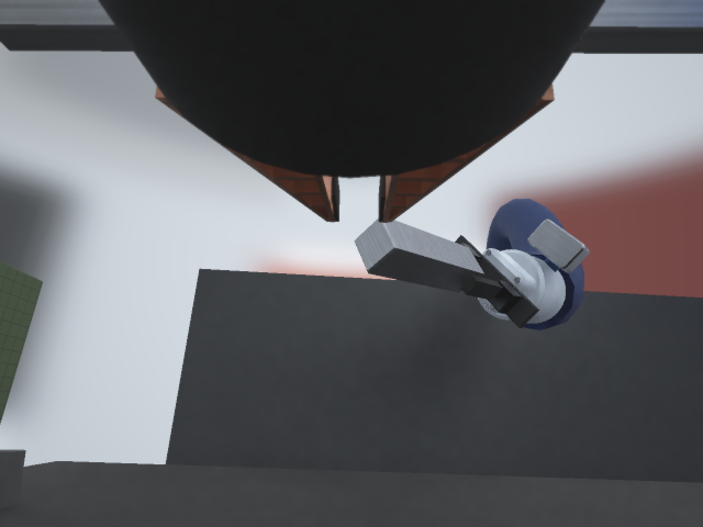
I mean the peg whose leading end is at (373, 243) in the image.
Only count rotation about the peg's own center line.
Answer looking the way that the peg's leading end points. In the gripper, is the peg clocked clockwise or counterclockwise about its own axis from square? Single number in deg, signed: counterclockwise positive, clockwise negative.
+13
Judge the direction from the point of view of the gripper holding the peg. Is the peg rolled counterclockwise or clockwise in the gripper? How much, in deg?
Counterclockwise, 13 degrees
